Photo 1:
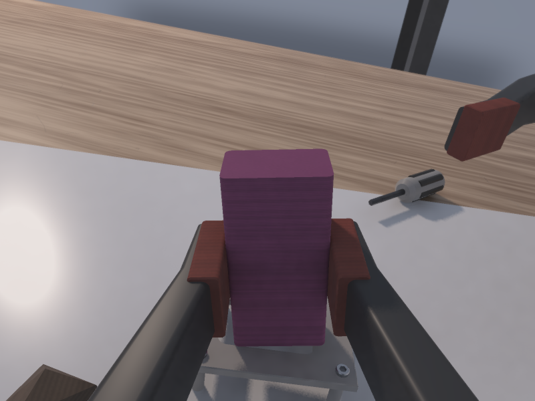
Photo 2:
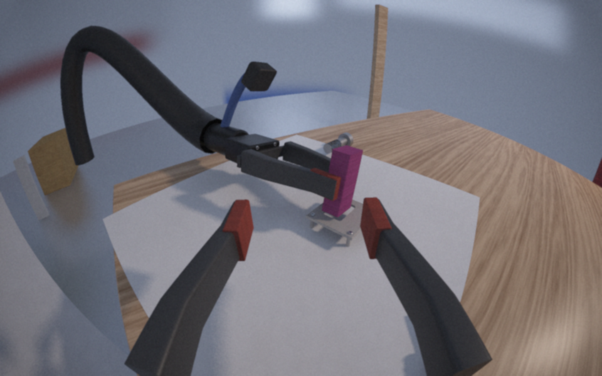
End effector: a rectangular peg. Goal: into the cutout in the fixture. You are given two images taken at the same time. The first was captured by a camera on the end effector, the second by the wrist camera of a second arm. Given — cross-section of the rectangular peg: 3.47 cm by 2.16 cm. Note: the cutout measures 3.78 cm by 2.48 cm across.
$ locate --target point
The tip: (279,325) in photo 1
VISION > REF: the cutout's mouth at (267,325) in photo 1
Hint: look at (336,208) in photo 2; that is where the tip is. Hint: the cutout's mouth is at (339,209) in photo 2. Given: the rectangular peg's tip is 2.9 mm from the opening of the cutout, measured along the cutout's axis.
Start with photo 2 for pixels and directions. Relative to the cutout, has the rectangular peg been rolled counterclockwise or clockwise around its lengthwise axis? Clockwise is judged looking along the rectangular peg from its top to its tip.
Counterclockwise
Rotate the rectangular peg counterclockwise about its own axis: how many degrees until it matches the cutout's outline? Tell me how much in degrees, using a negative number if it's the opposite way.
-2
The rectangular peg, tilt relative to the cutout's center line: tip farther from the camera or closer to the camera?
Closer
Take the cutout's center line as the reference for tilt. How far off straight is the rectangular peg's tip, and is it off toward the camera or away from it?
8°, toward the camera
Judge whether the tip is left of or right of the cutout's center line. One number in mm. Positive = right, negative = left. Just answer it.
-3.9
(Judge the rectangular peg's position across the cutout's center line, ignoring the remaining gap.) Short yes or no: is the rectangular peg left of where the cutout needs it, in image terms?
Yes
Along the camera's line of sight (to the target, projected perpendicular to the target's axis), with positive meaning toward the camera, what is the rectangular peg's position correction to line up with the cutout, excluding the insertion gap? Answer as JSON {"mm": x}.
{"mm": -3.0}
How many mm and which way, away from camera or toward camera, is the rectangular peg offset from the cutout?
3.0 mm toward the camera.
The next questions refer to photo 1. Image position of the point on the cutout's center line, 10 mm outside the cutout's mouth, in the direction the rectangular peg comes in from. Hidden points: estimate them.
(270,306)
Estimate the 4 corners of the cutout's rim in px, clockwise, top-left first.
(224,298), (311,309), (314,355), (216,342)
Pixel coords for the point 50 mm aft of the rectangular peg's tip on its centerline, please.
(277,218)
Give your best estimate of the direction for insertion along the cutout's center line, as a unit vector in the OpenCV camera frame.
[-0.13, 0.86, 0.50]
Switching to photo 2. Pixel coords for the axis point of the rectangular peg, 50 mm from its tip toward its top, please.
(344,168)
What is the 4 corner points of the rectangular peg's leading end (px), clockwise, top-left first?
(320,210), (335,200), (351,207), (337,217)
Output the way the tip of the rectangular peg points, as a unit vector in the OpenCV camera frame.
[-0.12, 0.90, 0.41]
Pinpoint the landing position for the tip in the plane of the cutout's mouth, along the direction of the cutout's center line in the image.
(336,210)
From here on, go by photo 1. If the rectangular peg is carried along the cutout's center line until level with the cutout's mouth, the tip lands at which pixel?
(278,330)
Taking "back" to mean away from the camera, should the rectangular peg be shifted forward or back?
back
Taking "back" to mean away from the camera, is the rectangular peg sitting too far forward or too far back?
too far forward
